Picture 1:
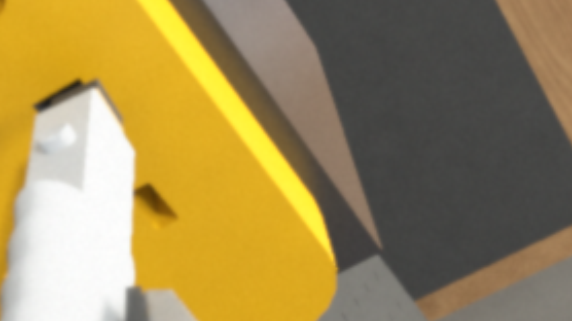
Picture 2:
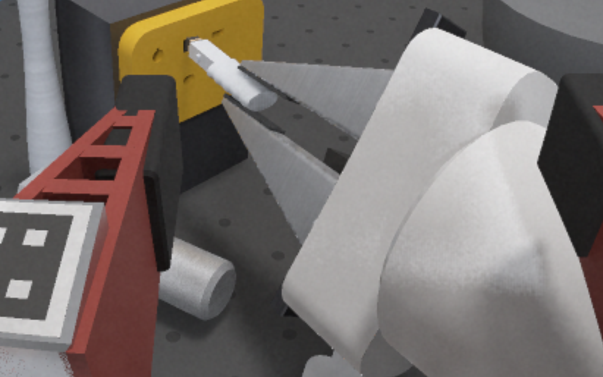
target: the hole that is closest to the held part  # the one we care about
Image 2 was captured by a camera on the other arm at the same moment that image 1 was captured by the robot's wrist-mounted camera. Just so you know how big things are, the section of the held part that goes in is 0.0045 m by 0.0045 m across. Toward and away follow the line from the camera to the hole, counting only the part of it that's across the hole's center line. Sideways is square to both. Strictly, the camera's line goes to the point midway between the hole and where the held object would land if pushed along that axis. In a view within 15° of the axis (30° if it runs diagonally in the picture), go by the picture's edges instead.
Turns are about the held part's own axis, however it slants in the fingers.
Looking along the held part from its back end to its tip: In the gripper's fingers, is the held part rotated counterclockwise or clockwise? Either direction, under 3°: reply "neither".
Counterclockwise
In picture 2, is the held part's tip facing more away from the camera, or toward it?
Away
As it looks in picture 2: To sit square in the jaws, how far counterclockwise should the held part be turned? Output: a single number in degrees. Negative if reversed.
-29
